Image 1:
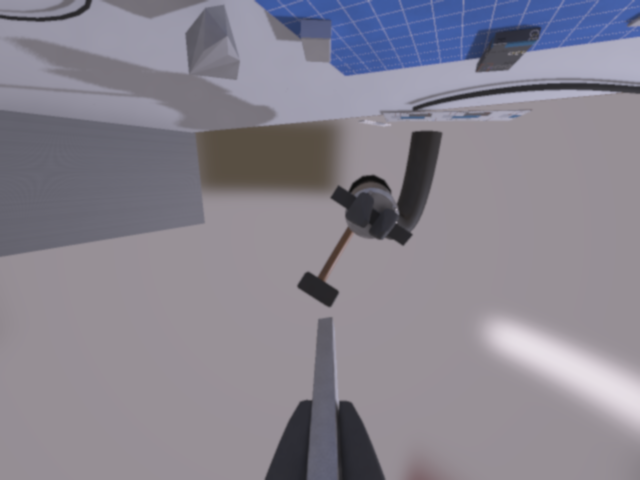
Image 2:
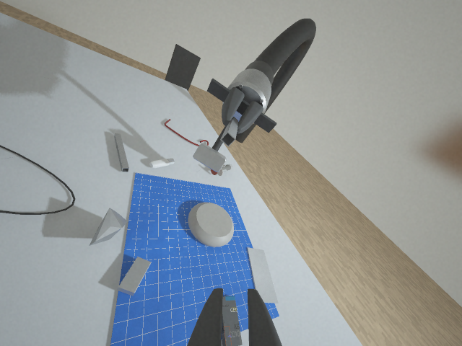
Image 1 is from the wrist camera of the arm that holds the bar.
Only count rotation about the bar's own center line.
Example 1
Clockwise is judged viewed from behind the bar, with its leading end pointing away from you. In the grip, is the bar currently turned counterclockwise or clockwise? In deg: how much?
Counterclockwise, 11 deg
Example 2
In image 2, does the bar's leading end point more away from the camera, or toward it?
Toward
